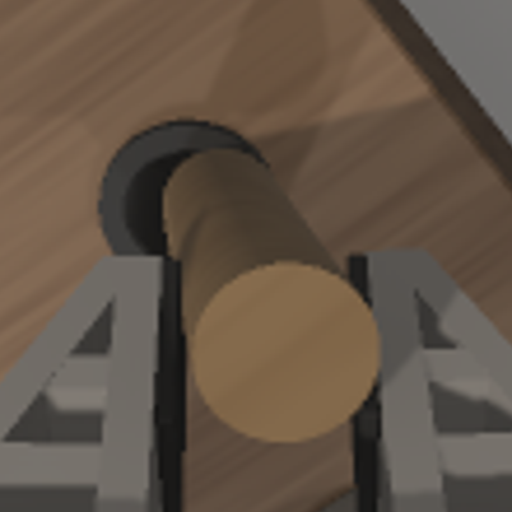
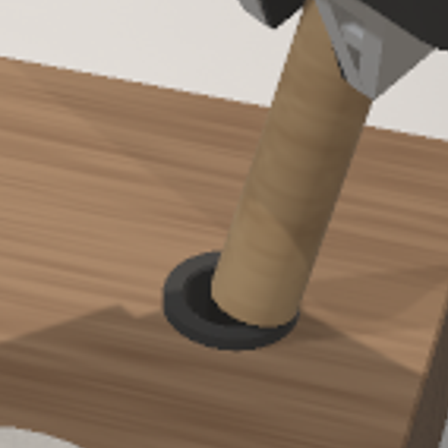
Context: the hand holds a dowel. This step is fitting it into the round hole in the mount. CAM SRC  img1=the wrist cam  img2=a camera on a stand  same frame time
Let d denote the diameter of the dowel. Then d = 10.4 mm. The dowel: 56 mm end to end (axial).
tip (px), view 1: (221, 206)
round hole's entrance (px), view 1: (188, 210)
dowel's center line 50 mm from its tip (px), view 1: (275, 329)
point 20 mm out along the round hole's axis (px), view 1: (179, 295)
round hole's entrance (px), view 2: (231, 294)
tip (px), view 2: (254, 297)
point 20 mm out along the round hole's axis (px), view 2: (243, 159)
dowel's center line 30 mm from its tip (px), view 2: (326, 87)
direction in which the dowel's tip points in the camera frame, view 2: [-0.16, 0.79, 0.60]
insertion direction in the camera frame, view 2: [0.04, 0.77, 0.63]
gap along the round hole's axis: 0.001 m
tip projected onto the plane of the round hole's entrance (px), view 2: (253, 305)
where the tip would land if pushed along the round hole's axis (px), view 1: (222, 202)
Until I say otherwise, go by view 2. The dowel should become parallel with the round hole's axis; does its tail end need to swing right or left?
left
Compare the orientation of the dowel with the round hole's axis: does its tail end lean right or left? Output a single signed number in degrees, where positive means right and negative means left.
11.0
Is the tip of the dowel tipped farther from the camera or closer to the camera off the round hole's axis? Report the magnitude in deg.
closer, 4.2 degrees
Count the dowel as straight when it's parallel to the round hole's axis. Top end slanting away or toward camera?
away
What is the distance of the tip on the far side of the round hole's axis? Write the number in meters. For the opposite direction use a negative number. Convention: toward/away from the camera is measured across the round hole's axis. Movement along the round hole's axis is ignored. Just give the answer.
-0.002
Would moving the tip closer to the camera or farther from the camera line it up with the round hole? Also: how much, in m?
farther, 0.002 m
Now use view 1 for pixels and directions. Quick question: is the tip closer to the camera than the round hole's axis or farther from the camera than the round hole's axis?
closer
